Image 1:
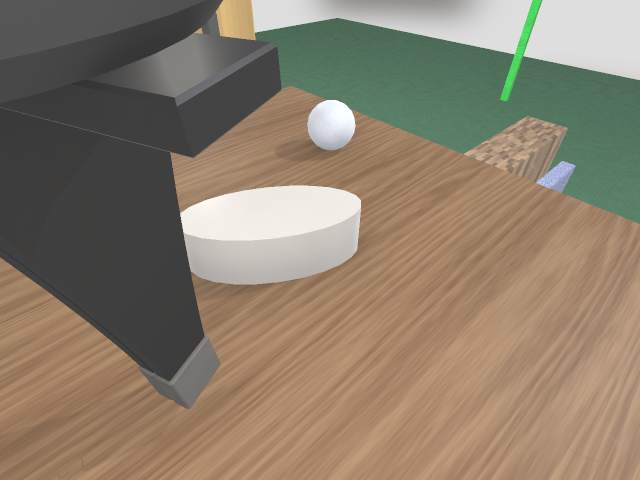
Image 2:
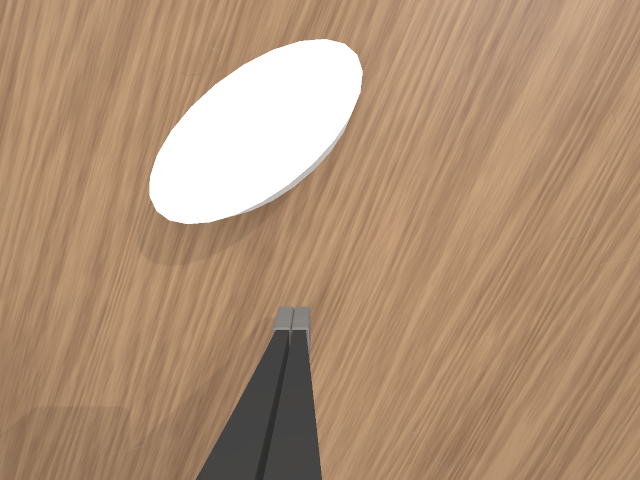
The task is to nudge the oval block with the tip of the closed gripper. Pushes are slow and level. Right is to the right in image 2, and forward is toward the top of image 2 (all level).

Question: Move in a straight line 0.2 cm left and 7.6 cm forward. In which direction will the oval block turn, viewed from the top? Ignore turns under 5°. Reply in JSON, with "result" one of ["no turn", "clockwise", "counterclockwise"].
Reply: {"result": "counterclockwise"}
